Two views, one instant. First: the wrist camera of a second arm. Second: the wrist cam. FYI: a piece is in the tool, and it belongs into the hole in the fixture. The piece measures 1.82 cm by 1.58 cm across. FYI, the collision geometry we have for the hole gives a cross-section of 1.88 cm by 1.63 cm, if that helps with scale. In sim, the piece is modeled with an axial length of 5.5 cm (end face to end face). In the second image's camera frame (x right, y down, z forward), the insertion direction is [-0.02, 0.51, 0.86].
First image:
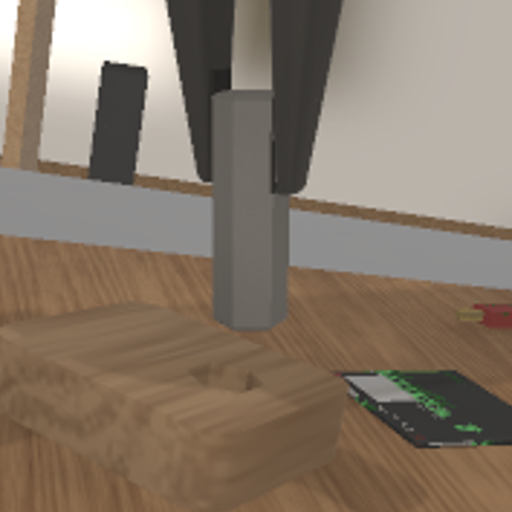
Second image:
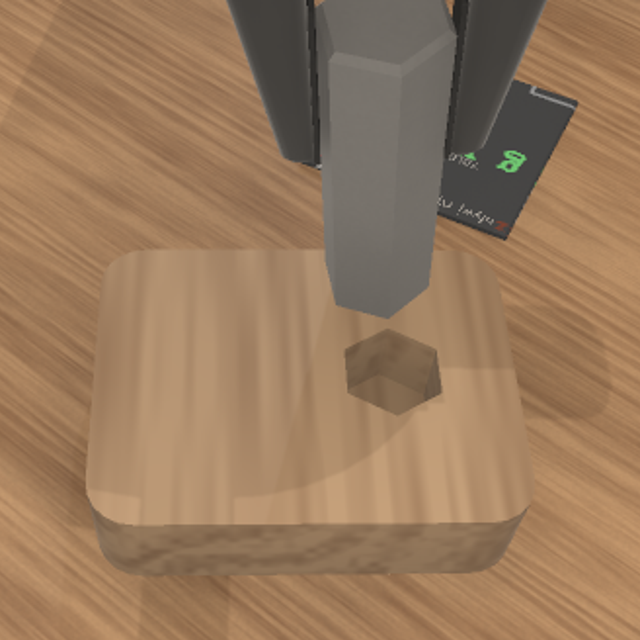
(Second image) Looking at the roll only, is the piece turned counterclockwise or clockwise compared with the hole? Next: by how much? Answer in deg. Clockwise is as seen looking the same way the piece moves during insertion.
Counterclockwise, 8 degrees

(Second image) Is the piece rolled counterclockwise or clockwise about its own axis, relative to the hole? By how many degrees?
Counterclockwise, 8 degrees

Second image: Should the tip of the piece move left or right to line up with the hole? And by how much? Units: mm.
Right, 5.9 mm

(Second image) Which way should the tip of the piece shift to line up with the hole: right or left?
Right

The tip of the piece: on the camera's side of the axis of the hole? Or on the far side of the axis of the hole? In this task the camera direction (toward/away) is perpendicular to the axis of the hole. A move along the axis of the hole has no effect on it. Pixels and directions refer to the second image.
Far side

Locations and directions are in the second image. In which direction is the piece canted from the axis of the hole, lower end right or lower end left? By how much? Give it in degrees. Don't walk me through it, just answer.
Right, 5 degrees

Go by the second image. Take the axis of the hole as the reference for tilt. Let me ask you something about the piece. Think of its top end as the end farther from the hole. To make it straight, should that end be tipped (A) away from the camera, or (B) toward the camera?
A

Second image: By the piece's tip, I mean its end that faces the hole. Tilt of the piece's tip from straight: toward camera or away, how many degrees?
Away, 8°

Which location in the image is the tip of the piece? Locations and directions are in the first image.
x=249, y=321

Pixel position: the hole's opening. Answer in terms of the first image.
x=225, y=377

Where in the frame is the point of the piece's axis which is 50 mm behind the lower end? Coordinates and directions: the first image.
x=251, y=114

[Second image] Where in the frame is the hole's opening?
x=392, y=370

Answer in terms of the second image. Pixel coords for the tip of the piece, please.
x=376, y=277

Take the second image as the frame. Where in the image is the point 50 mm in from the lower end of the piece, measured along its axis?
x=384, y=47

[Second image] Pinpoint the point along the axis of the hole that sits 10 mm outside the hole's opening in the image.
x=400, y=334

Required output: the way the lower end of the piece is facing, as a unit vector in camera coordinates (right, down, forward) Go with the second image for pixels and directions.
[0.08, 0.40, 0.91]

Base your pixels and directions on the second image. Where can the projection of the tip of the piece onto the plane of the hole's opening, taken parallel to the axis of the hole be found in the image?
x=368, y=319

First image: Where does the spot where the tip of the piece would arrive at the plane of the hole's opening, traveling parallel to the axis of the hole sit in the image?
x=242, y=364

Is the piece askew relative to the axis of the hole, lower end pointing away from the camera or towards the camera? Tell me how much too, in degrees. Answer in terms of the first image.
Away, 2 degrees
